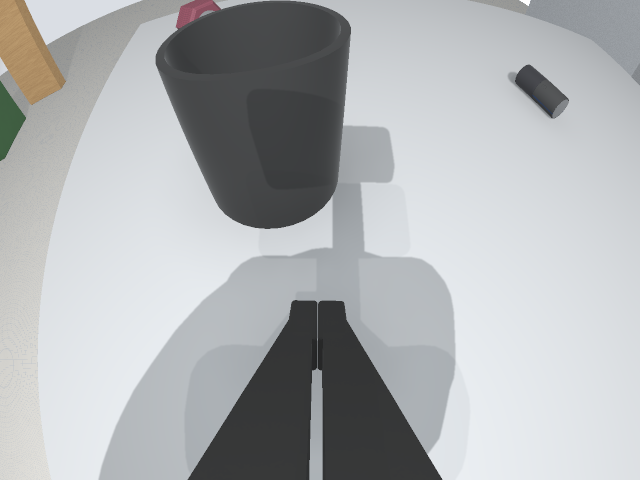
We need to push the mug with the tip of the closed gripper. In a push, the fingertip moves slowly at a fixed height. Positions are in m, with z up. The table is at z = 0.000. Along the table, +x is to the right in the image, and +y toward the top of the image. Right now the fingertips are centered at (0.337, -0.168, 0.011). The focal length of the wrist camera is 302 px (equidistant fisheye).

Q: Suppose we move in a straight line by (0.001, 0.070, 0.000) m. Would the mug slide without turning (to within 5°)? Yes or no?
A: No
